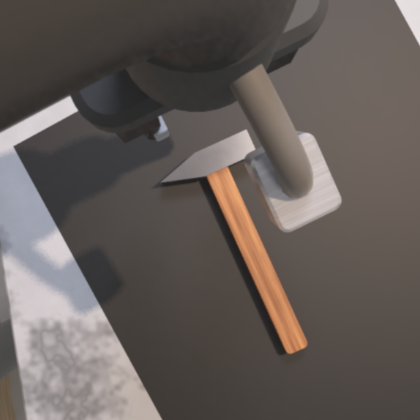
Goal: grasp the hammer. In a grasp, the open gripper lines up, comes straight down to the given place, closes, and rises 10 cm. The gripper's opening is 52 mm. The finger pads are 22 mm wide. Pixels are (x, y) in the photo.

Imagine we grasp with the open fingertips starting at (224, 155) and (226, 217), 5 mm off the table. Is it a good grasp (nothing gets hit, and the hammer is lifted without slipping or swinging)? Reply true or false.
false
